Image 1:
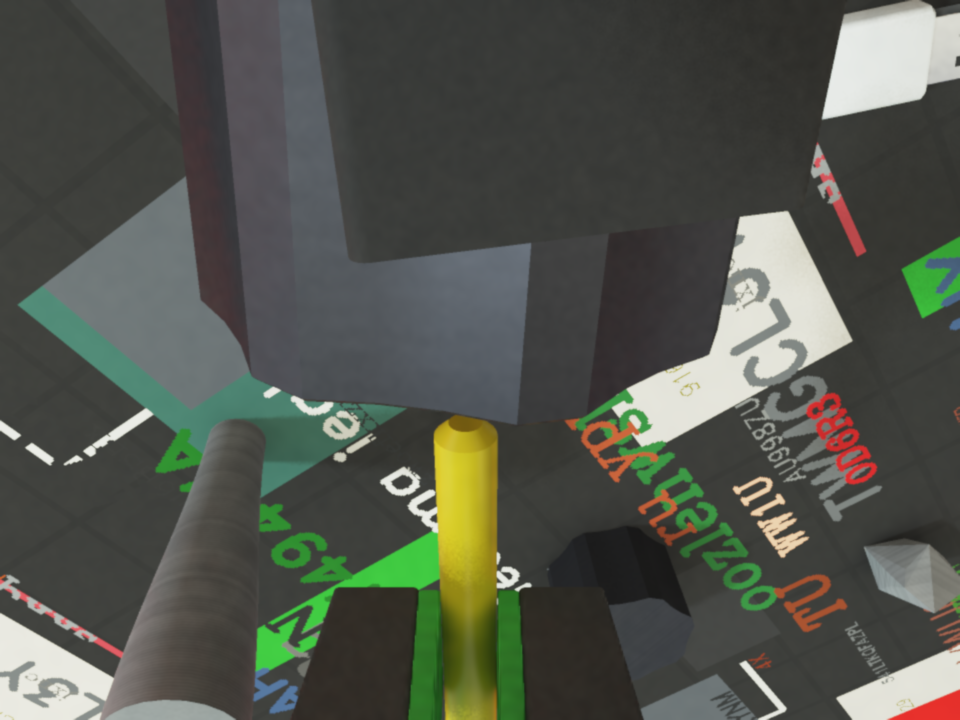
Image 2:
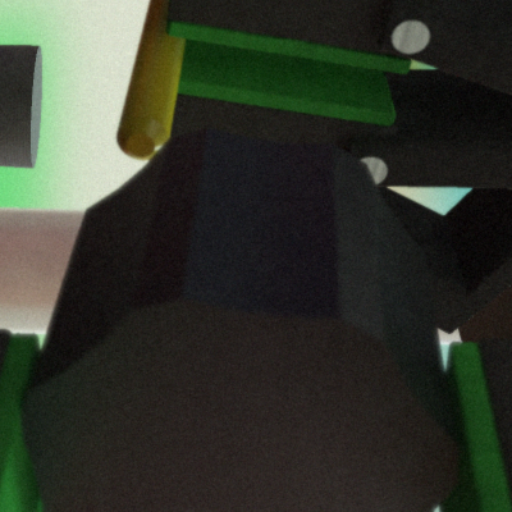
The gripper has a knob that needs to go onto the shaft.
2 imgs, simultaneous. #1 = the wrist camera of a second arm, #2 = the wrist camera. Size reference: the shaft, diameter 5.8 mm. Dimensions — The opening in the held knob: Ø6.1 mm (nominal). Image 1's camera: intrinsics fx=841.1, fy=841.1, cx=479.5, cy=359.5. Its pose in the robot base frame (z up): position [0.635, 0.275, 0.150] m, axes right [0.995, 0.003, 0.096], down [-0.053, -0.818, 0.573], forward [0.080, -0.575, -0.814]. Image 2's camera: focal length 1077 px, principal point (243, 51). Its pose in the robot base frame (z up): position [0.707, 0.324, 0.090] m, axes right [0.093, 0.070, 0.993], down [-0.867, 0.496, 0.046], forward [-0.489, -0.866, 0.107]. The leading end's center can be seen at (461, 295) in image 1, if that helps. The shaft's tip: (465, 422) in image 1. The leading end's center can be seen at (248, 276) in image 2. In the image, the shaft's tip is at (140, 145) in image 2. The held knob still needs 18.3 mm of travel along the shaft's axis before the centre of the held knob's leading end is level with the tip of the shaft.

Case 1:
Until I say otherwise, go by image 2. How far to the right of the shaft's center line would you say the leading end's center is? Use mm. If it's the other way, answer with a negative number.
12.5
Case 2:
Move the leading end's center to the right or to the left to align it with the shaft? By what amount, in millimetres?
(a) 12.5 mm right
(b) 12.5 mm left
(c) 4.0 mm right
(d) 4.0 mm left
b
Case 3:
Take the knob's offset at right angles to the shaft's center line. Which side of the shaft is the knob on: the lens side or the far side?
the far side
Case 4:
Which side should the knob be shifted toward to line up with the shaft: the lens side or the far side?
the lens side
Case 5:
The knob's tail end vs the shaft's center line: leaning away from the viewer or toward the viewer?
toward
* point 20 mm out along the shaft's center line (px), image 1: (461, 210)
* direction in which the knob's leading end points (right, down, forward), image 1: [-0.05, 0.88, 0.47]
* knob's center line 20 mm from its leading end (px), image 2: (237, 435)
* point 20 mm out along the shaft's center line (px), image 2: (115, 267)
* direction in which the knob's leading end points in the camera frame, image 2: [0.05, -0.44, 0.90]
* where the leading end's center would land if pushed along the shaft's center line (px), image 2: (253, 164)
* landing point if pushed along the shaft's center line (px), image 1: (465, 511)
